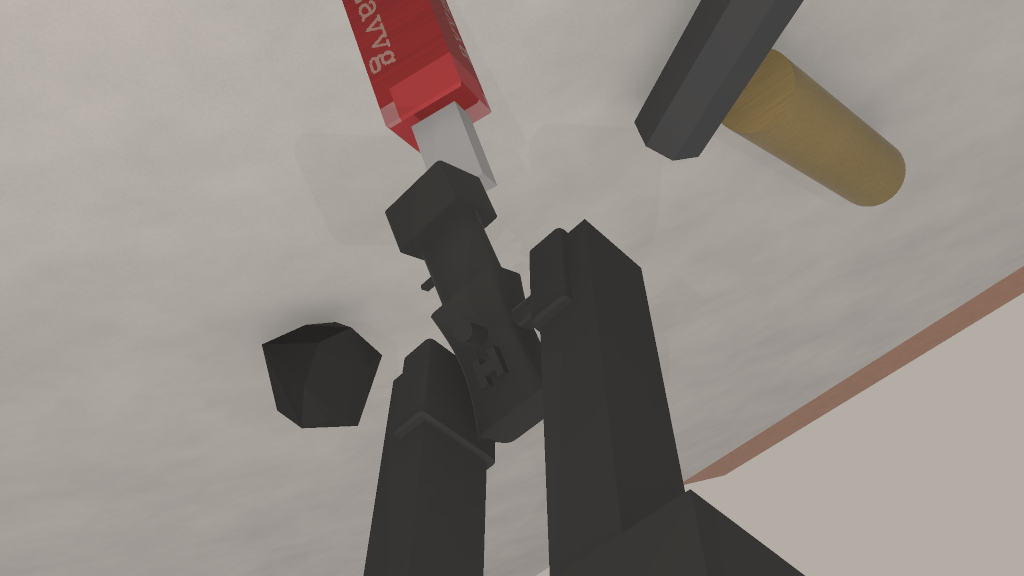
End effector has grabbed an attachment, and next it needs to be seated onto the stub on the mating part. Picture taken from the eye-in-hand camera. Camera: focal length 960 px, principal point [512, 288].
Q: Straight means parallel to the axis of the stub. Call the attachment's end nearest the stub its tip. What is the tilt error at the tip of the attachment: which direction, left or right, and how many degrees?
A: Left, 3°
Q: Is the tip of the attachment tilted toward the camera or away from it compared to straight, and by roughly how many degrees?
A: Away from the camera, 7°
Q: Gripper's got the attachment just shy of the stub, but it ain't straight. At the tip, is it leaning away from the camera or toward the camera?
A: Away
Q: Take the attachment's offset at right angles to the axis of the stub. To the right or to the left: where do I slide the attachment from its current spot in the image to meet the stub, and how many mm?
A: To the right, 6.4 mm
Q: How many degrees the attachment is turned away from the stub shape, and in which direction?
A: 14° counterclockwise
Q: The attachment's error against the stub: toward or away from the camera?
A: Toward
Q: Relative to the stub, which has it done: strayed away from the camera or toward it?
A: toward
